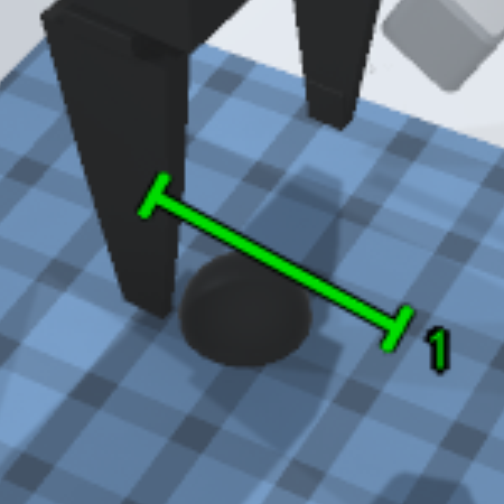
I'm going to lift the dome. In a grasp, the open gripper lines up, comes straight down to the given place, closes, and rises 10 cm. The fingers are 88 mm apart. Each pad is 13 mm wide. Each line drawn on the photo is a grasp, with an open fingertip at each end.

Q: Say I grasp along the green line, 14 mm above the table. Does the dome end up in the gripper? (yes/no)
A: no
